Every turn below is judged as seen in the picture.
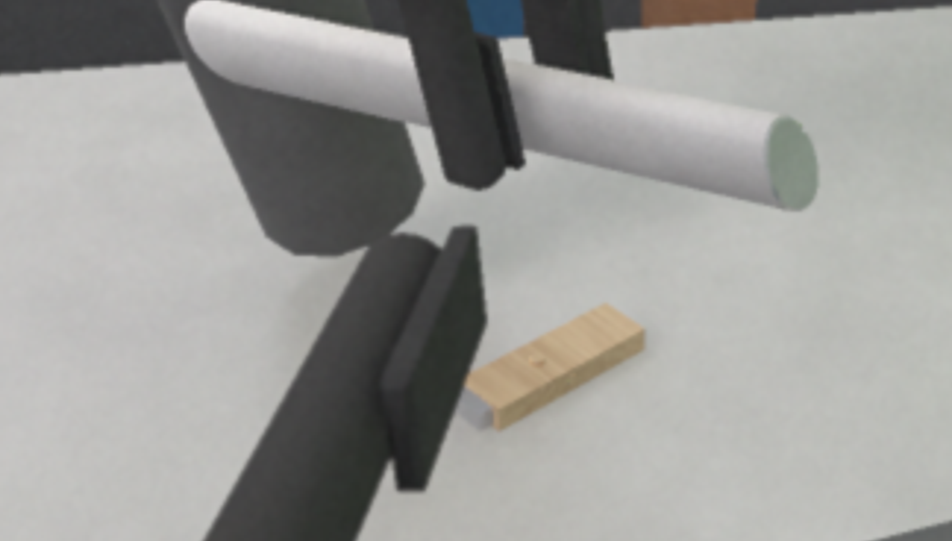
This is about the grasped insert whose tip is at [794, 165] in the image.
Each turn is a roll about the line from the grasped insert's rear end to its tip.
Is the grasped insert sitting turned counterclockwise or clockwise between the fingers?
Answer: counterclockwise
